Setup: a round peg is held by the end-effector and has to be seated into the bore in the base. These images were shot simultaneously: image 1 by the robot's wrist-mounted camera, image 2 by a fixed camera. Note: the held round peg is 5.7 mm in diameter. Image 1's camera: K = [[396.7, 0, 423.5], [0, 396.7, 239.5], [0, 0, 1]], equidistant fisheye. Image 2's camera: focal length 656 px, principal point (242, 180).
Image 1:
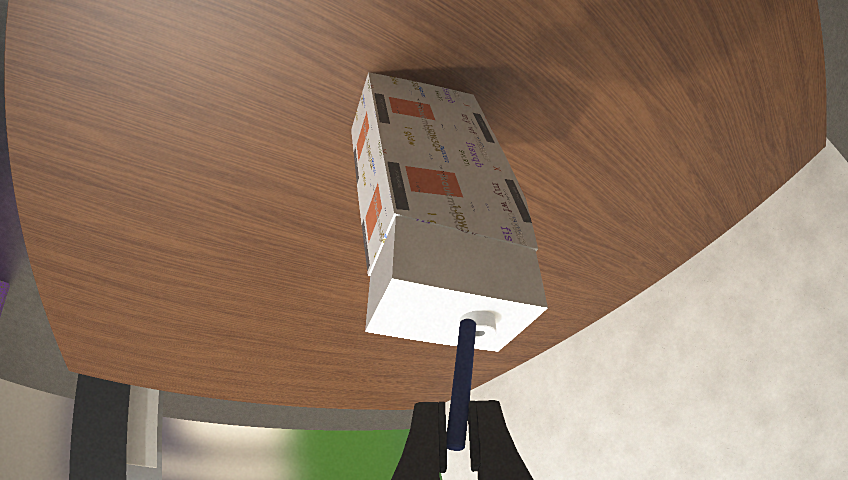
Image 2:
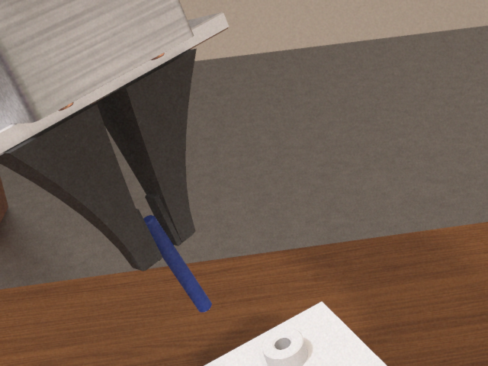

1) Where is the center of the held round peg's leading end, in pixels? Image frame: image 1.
(468, 322)

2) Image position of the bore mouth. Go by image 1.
(478, 334)

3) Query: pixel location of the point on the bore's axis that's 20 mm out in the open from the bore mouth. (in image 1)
(482, 379)

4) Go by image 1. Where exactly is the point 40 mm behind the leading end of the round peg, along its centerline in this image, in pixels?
(456, 435)

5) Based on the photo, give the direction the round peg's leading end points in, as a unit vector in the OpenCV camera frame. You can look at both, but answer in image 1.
[0.14, -0.69, 0.71]

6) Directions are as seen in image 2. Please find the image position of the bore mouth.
(282, 342)

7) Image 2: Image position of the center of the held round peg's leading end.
(205, 307)

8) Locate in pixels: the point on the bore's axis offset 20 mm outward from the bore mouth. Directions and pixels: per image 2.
(267, 299)

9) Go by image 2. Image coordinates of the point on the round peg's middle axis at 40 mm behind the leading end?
(152, 228)

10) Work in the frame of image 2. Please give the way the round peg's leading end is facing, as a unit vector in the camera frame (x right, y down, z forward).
[0.43, 0.77, 0.46]

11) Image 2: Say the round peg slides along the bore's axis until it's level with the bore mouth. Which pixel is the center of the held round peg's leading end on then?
(213, 327)

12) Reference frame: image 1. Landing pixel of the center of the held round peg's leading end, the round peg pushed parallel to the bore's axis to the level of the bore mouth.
(466, 297)

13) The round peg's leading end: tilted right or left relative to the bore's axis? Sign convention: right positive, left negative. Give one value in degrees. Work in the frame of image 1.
8

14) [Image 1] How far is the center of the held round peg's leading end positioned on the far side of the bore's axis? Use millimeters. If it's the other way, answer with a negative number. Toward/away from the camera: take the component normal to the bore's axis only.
-30.3

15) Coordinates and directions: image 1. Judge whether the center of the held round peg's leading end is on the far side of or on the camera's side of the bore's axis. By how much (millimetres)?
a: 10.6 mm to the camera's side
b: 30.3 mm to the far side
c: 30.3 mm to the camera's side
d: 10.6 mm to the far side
c

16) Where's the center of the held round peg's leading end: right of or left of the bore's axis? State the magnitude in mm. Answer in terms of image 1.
Left, 3.5 mm

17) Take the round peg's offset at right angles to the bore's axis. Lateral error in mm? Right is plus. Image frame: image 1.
-3.5 mm

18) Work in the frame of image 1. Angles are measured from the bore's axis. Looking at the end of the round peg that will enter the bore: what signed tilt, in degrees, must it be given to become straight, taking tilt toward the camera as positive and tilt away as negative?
6°

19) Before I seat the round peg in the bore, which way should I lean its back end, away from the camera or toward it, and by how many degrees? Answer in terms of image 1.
Away from the camera, by 6 degrees.

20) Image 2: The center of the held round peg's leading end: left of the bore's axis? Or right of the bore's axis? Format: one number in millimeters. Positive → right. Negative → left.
-21.6

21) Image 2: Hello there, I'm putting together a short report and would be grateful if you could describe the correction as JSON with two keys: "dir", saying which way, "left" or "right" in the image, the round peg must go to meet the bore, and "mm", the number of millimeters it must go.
{"dir": "right", "mm": 21.6}
